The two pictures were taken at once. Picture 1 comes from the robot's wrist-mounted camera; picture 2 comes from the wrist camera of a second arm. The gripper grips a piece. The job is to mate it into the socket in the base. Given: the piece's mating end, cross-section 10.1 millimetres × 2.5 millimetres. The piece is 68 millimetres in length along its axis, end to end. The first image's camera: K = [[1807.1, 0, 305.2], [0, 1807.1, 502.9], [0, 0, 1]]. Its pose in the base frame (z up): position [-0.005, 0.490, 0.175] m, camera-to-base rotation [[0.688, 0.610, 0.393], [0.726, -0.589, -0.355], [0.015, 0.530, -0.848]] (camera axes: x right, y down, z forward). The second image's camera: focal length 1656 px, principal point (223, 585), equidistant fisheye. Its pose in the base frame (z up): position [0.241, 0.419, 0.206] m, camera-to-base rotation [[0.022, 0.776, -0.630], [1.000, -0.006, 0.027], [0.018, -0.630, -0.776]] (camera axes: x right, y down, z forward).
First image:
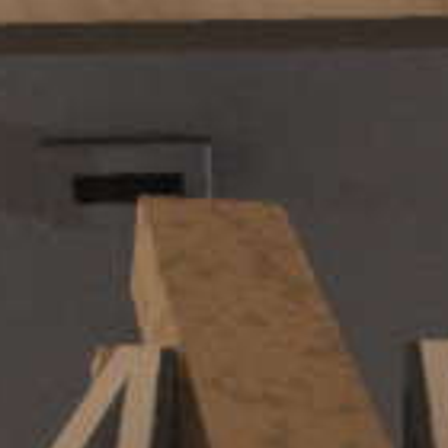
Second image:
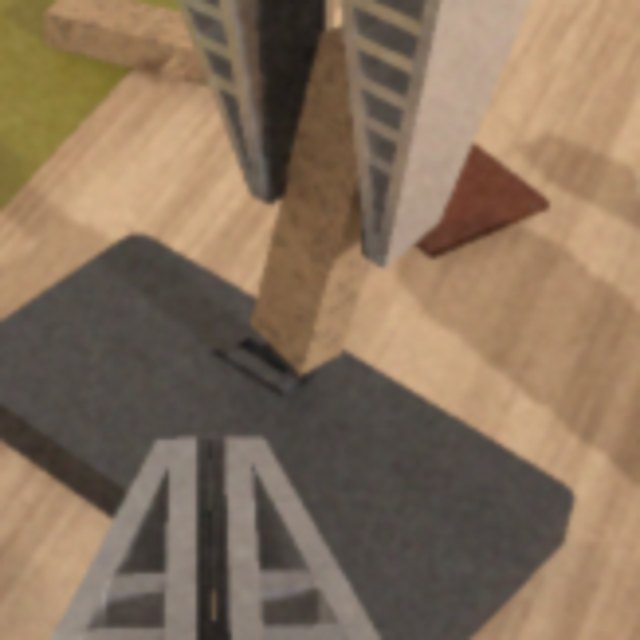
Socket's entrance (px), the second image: (265, 355)
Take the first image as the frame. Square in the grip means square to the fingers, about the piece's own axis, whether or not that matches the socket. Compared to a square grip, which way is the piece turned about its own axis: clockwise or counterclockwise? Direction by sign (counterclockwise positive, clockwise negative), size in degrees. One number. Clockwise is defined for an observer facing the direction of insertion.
-8
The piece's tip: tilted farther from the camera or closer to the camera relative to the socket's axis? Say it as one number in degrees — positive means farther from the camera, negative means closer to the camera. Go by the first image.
2
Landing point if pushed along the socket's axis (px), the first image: (197, 205)
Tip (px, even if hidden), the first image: (195, 218)
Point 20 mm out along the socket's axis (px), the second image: (270, 265)
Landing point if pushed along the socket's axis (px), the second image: (287, 378)
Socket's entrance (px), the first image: (128, 188)
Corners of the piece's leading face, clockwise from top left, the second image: (265, 349), (275, 343), (312, 380), (301, 386)
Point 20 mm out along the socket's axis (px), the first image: (112, 277)
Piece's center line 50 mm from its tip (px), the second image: (349, 144)
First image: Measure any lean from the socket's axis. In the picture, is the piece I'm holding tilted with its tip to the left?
Yes
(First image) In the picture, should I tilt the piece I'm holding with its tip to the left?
No
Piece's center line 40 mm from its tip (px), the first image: (264, 418)
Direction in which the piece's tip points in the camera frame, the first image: [-0.18, -0.51, 0.84]
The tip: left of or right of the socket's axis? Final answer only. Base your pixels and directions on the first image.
Right
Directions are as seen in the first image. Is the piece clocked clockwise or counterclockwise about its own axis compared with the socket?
Clockwise
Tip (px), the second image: (288, 364)
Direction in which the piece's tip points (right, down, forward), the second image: [-0.15, 0.54, 0.83]
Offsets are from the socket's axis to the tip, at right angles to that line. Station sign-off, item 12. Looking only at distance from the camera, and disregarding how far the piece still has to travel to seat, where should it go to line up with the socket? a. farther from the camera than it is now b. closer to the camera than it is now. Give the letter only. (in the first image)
b
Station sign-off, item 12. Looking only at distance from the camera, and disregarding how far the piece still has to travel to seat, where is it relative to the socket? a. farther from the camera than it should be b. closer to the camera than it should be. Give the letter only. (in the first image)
a
